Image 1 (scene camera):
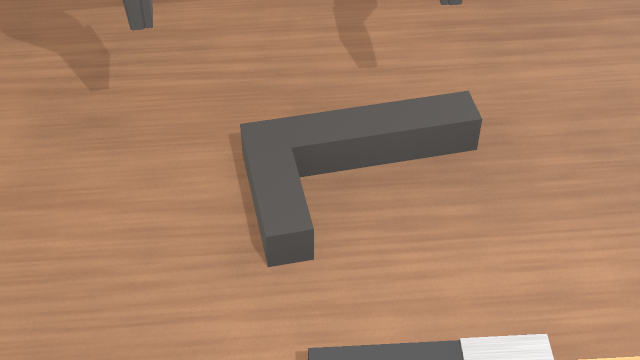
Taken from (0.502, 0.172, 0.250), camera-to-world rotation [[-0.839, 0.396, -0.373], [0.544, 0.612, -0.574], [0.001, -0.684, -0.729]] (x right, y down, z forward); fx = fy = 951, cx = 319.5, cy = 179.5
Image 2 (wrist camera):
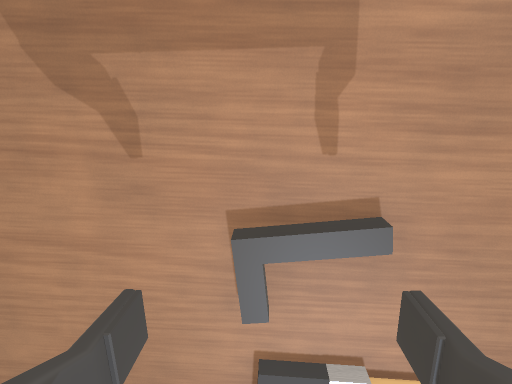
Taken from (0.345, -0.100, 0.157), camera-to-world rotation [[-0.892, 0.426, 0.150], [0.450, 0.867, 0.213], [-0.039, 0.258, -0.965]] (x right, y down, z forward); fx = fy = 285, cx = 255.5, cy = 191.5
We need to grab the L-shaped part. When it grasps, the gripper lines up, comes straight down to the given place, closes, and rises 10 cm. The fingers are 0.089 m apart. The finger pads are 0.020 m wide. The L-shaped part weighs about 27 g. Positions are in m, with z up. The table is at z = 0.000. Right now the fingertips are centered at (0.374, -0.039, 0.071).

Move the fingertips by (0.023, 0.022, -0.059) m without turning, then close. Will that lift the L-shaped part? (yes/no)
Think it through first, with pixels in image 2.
Open fingertips: (174, 289) and (327, 290)
Their height above the table: 0.012 m
Way in: clear.
The fingers overlap it by 0.004 m from their tips.
Width at the pads: 0.016 m
Once gripped, the pads press on it head-on.
Weight: about 27 g
Center of mass: (291, 255), 0.030 m horizontally from the middle of where it's gripped
The pads can hold that.
Answer: yes
